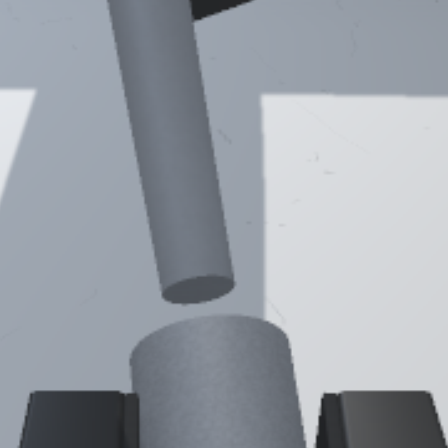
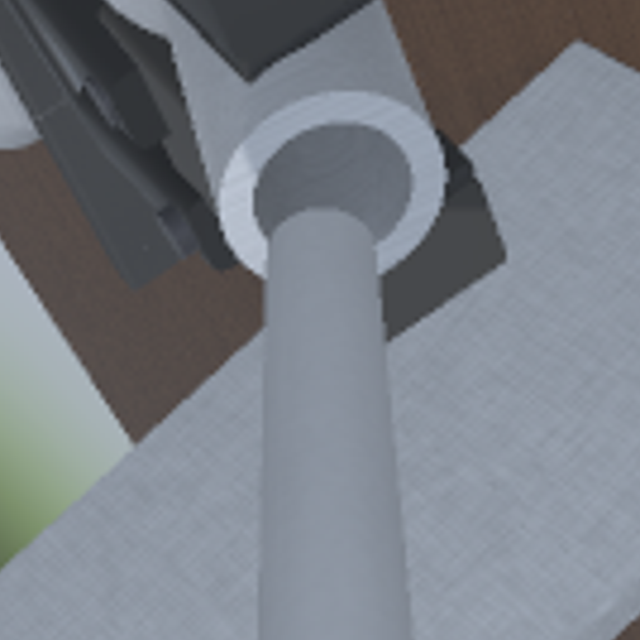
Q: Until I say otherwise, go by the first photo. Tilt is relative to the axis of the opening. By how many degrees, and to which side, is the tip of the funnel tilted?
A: 2° to the right
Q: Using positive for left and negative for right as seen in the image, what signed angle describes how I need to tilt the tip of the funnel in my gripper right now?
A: 2°
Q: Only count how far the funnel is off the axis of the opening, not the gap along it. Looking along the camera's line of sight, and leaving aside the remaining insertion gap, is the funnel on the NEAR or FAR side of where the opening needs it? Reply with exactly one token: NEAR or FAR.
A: NEAR
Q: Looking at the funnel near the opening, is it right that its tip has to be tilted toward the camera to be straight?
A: Yes
